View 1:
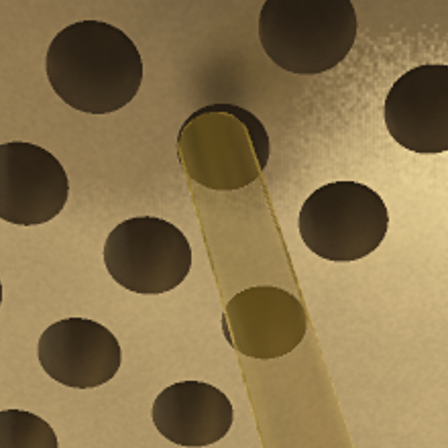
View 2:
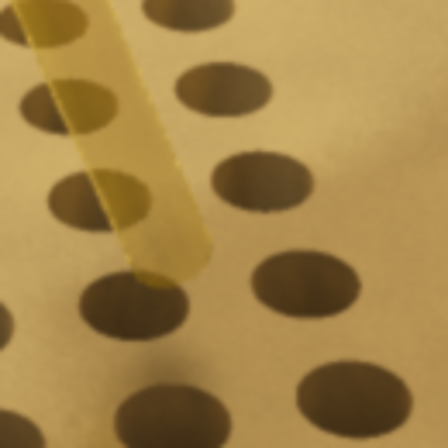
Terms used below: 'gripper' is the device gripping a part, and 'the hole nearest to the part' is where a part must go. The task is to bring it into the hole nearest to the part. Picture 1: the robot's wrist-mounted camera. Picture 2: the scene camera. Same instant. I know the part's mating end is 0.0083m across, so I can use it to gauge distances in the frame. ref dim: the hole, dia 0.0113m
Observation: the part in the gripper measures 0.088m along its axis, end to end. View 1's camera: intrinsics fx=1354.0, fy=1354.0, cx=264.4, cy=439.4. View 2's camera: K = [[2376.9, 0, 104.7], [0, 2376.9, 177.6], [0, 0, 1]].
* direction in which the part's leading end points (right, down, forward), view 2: [0.34, 0.77, 0.54]
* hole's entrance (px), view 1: (223,147)
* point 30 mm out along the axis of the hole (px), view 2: (137,57)

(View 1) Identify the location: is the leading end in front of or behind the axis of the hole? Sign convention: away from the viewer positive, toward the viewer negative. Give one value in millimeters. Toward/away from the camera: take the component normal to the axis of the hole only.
-5

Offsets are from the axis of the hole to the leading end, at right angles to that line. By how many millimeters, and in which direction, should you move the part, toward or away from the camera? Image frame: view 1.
5 mm away from the camera
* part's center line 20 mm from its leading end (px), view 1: (249,258)
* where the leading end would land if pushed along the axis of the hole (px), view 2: (173,322)
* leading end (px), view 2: (175,262)
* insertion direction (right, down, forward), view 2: [0.00, 0.80, 0.60]
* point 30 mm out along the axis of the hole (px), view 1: (213,270)
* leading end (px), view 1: (212,138)
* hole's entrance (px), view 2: (134,305)
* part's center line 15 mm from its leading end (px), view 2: (123,144)
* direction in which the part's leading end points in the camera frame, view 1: [-0.22, -0.77, 0.60]

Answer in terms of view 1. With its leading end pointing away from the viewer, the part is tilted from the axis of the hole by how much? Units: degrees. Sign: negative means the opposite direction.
-14

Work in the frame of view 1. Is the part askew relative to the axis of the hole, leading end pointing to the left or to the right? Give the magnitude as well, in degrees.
15° left

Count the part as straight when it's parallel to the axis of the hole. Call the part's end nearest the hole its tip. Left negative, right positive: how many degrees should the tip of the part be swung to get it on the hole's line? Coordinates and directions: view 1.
15°
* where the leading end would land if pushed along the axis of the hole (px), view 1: (214,111)

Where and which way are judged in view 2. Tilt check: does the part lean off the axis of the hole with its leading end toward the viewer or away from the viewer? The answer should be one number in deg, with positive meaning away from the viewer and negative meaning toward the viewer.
-1
